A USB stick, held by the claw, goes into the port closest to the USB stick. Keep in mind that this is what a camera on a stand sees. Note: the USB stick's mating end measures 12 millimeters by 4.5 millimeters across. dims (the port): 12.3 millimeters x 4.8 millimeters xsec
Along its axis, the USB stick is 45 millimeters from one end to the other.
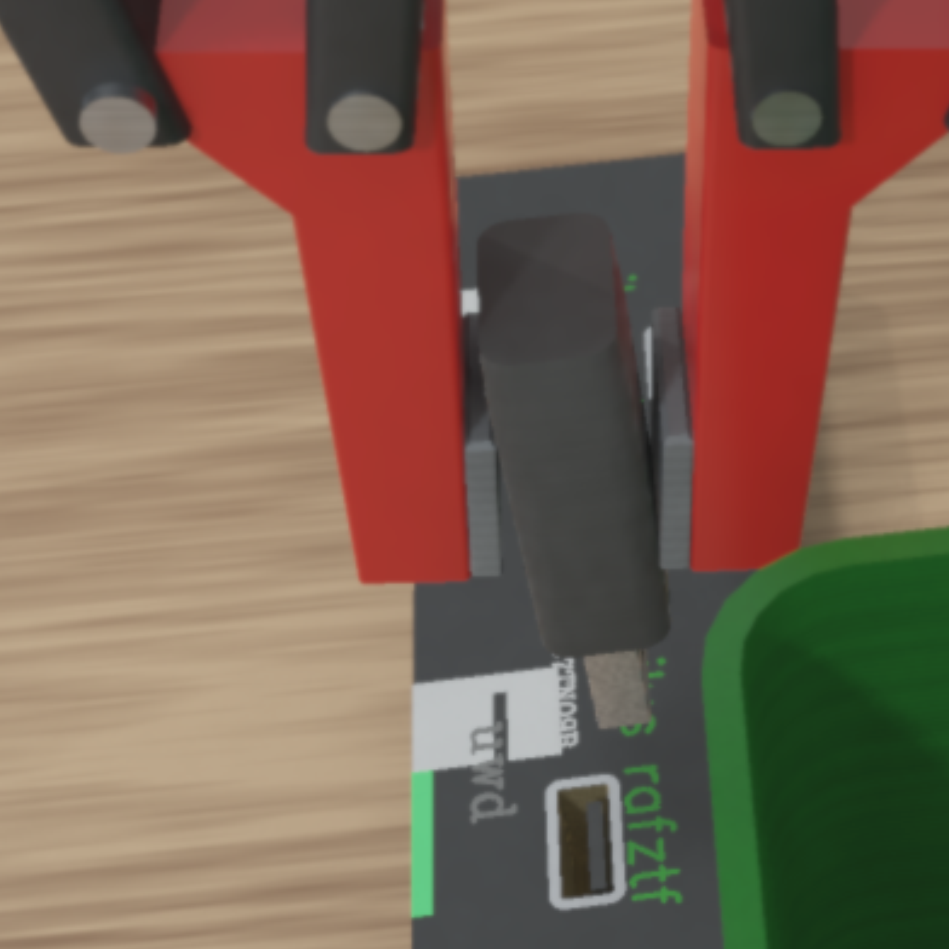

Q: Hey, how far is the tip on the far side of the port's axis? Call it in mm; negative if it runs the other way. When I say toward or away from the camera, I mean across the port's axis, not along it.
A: 1.4
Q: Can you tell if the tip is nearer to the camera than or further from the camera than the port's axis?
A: Further
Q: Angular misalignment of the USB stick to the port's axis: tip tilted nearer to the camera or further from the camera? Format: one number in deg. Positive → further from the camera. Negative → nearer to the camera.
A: 0
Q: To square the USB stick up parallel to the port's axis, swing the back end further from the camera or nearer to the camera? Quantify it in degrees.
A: 0 degrees
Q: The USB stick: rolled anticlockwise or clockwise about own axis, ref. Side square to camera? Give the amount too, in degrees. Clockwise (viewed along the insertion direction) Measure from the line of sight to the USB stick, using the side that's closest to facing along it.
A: Clockwise, 6 degrees
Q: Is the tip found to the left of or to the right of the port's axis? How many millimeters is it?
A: Right, 6.0 mm
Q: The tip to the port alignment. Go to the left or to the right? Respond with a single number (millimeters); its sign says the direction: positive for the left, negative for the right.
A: 6.0
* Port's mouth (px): (585, 840)
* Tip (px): (622, 672)
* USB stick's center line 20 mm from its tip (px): (591, 516)
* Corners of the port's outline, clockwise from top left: (556, 789), (608, 782), (614, 893), (560, 900)
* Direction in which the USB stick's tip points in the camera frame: [0.02, 0.68, 0.73]
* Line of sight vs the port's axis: 36 degrees
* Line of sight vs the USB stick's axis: 39 degrees
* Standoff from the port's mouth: 20.6 mm
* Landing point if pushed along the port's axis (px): (648, 814)
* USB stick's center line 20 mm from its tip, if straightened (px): (592, 515)
